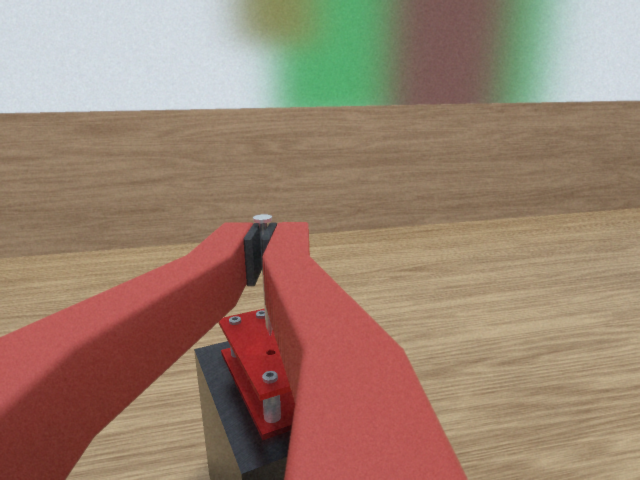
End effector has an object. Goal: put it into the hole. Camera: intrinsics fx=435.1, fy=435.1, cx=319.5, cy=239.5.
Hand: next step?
It's lined up and straight, so guide it straight in.
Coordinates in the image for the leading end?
(270, 335)
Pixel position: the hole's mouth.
(271, 352)
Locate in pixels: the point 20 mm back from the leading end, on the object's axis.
(266, 276)
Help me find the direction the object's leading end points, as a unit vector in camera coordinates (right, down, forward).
[0.02, 0.94, 0.33]
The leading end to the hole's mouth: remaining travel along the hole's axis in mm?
5.8 mm
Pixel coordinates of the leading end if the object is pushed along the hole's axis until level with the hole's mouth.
(271, 352)
